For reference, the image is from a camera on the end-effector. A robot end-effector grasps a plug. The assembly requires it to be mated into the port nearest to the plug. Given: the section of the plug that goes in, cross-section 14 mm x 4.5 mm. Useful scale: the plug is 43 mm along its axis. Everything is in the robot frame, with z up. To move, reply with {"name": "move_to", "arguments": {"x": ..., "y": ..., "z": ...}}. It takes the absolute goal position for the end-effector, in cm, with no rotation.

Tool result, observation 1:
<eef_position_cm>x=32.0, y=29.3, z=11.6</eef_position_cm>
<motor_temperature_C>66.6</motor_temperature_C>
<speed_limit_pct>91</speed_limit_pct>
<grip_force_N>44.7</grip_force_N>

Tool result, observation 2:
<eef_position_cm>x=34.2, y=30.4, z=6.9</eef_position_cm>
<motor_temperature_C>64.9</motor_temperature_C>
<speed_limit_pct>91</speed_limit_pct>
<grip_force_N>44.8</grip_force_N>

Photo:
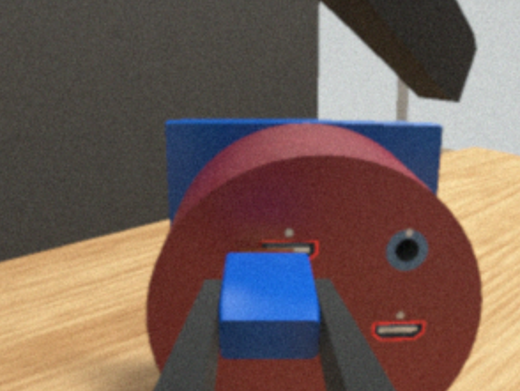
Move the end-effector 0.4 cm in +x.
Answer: {"name": "move_to", "arguments": {"x": 34.6, "y": 30.4, "z": 6.9}}
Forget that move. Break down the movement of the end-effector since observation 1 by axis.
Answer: x=2.2, y=1.1, z=-4.7
